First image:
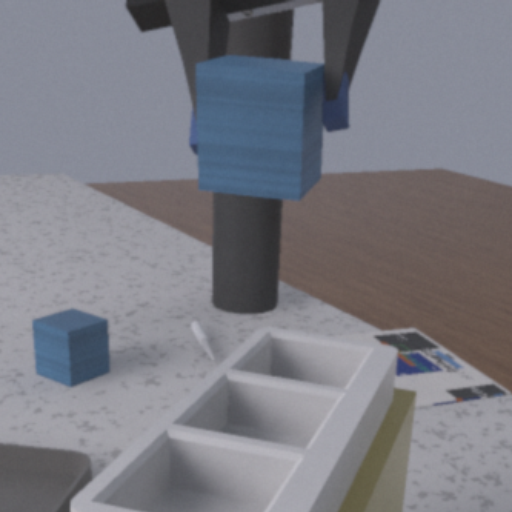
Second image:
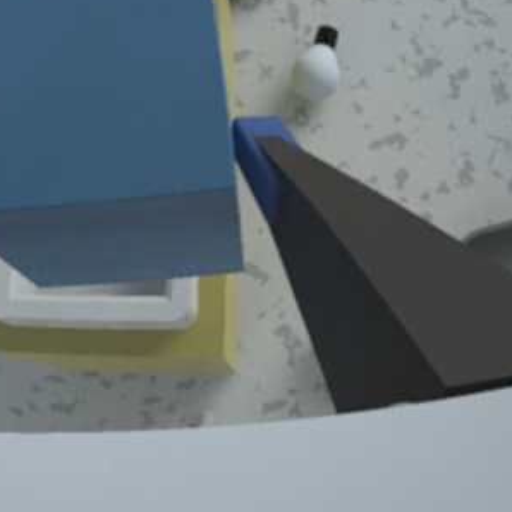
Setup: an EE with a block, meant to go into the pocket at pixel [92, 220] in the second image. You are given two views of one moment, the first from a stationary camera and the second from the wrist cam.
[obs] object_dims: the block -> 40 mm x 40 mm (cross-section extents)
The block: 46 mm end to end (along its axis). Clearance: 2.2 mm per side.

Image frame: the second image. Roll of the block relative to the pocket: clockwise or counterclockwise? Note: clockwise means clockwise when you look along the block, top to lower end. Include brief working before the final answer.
Across its lower end, its midline runs from (40, 193) to (236, 172)
Matched to the pocket, that would run from (40, 186) to (236, 179)
So it's rolled about 4° counterclockwise
=> Counterclockwise

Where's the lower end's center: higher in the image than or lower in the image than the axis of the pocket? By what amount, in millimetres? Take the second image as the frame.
Lower, 12.2 mm

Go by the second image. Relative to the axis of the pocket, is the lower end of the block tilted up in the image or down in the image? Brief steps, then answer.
Lower end at (136, 183)
30 mm back along its center line: (105, 119)
If it were straight, that would be at (105, 129)
The difference has a component of 10.4 px up in the image
At about 5.7 px/mm, that's 10.4 / 5.7 = 1.8 mm
Its top leans asin(1.8 / 30) = 3° that way, so its lower end points down in the image
=> Down

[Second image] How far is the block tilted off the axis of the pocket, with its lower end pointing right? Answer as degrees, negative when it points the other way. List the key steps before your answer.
Lower end at (136, 183)
30 mm back along its center line: (105, 119)
If it were straight, that would be at (105, 129)
The difference has a component of 1.0 px right
At about 6.04 px/mm, that's 1.0 / 6.04 = 0.2 mm
Its top leans asin(0.2 / 30) = 0° that way
=> 0
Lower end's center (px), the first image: (262, 184)
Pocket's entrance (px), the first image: (305, 357)
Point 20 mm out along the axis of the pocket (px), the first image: (308, 312)
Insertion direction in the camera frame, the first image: [-0.08, 0.92, 0.39]
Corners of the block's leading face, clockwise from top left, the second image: (41, 106), (226, 82), (244, 272), (38, 288)
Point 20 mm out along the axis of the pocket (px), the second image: (76, 202)
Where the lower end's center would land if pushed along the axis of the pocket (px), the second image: (176, 252)
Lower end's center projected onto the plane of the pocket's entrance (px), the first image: (257, 340)

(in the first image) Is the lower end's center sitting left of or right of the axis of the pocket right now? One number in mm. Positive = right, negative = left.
-20.9
